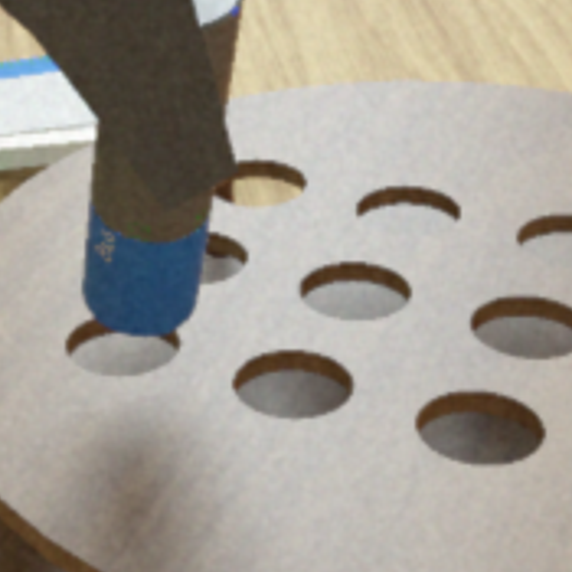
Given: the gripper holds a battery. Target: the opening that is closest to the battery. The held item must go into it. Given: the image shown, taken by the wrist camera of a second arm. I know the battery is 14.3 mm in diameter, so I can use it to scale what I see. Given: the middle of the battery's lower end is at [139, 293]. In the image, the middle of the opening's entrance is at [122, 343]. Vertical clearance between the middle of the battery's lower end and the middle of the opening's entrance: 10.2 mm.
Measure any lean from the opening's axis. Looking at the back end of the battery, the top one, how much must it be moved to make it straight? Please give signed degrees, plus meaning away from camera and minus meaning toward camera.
+19°
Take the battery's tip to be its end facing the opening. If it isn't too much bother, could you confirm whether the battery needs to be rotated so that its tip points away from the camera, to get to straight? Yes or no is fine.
No
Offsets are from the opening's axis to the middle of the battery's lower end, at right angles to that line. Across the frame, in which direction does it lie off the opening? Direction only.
right
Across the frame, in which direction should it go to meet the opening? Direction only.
left
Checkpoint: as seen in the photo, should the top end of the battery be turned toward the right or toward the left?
left
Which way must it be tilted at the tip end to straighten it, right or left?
right
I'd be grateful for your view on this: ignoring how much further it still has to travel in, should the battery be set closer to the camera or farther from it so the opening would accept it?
farther
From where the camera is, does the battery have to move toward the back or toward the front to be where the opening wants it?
back
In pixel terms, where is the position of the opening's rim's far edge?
[121, 312]
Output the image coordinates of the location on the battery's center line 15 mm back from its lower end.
[149, 210]
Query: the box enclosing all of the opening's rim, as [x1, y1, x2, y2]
[65, 312, 180, 376]
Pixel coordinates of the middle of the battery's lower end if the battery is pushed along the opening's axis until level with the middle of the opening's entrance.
[143, 362]
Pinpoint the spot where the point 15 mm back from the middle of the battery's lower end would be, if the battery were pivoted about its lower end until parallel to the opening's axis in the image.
[134, 185]
